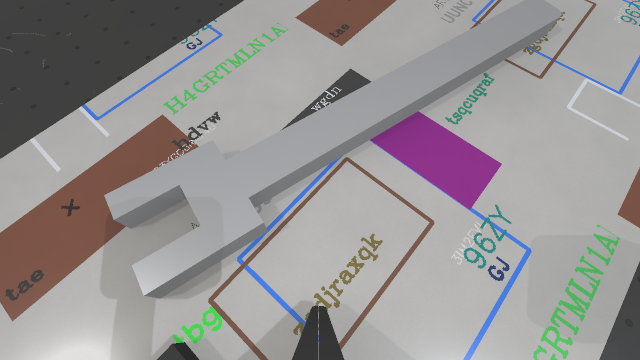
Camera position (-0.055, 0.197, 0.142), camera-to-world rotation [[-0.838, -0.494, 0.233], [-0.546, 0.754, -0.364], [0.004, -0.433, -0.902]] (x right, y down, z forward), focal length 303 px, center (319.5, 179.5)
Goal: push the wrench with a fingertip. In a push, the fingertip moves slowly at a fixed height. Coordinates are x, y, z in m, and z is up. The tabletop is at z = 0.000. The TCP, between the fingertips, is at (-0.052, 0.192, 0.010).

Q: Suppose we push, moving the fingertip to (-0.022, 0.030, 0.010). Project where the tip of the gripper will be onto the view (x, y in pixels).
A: (422, 43)

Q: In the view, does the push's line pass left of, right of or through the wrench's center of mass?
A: Right of it

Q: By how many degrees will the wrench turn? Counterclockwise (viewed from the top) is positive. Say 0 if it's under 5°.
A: 12

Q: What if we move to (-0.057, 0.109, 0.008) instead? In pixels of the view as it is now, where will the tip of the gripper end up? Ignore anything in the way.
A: (418, 166)

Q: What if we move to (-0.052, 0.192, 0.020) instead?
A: (318, 308)

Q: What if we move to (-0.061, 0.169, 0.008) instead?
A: (367, 274)

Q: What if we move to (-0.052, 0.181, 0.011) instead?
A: (332, 286)

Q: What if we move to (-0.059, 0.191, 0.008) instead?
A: (334, 319)

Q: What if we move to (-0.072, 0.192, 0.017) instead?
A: (364, 342)
